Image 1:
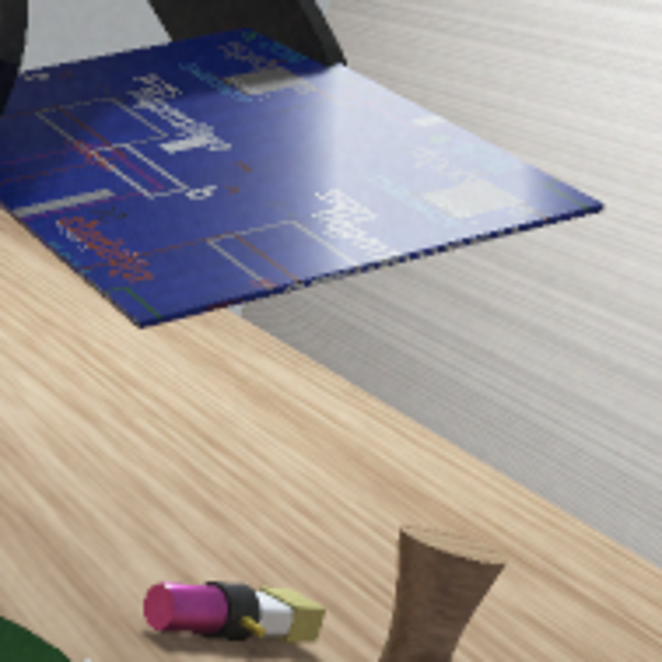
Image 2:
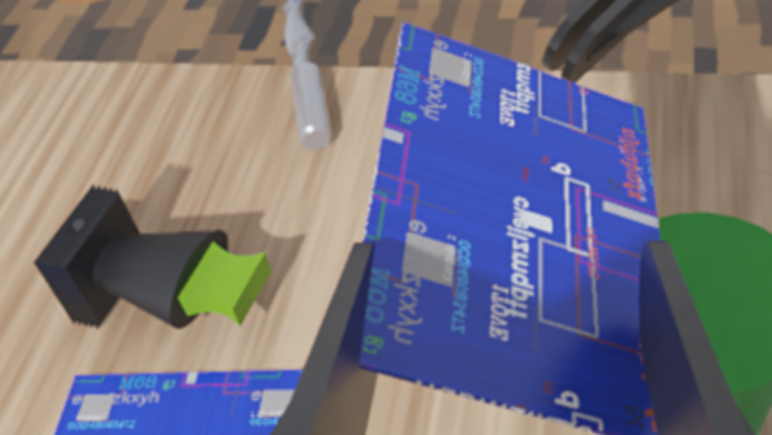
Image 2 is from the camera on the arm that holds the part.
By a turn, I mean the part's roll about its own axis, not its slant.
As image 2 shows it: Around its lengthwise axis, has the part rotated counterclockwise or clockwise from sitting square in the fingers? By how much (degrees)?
Clockwise, 23.1°

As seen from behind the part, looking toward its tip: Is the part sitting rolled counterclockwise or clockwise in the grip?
Clockwise
